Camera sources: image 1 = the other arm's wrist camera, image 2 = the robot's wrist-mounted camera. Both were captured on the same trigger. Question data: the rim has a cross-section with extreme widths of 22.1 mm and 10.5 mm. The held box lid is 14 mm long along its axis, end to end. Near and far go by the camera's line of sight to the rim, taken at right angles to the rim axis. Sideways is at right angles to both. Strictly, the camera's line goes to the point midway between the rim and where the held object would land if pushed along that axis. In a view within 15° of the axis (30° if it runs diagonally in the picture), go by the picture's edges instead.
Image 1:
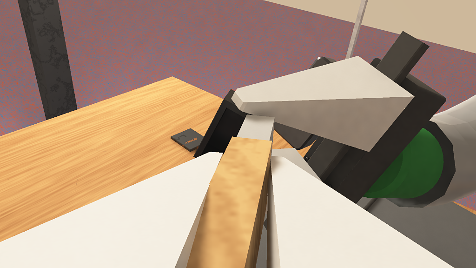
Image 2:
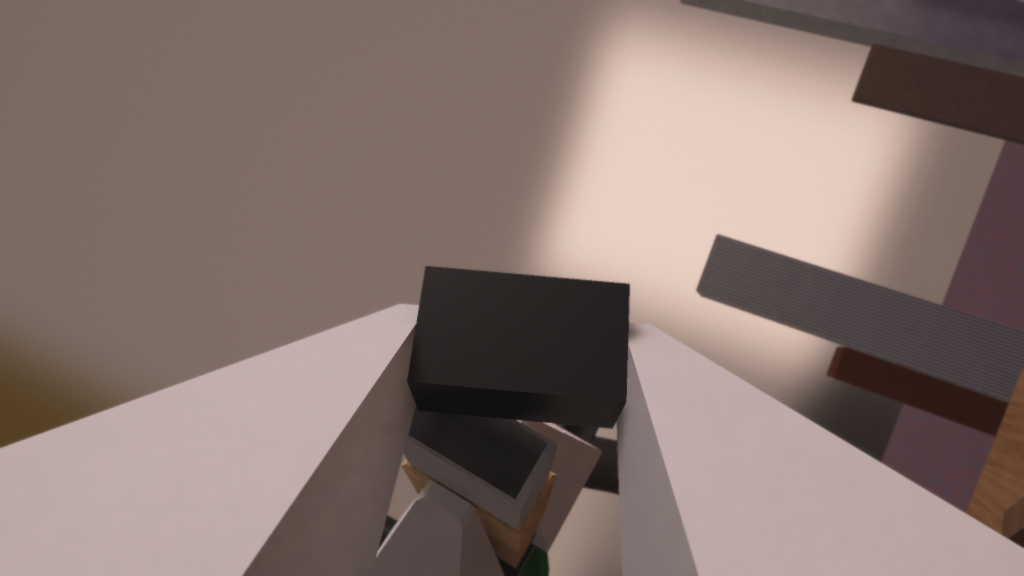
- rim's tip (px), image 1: (258, 142)
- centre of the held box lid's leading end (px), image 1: (226, 139)
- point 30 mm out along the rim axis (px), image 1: (266, 116)
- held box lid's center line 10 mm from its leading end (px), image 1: (231, 130)
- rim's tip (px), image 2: (473, 436)
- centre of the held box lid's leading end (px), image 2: (520, 365)
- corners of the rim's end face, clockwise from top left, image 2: (429, 370), (557, 444), (521, 508), (390, 429)
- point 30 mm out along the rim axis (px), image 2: (463, 367)
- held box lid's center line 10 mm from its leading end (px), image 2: (521, 341)
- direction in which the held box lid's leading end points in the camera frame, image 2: [-0.01, 0.42, 0.91]
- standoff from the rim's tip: 0 mm
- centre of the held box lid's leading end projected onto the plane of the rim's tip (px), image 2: (520, 366)
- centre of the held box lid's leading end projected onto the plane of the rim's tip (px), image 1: (226, 140)

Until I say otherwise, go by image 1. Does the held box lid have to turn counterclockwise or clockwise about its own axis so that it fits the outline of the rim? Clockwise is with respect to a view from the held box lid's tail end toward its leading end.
clockwise

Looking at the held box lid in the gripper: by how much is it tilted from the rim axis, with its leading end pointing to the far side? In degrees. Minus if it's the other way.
0

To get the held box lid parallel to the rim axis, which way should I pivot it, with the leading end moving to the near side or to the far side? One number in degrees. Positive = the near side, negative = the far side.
0

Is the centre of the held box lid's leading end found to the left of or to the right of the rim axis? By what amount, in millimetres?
left, 12 mm

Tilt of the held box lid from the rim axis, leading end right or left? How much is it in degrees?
0 degrees

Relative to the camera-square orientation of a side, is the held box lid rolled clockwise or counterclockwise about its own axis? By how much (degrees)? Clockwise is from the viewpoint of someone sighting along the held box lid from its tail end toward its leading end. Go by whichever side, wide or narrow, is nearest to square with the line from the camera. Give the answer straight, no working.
counterclockwise, 2 degrees

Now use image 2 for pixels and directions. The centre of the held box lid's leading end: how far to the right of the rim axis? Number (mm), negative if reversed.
7

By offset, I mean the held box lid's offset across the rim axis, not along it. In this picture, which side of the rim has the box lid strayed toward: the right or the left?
It has strayed toward the right.
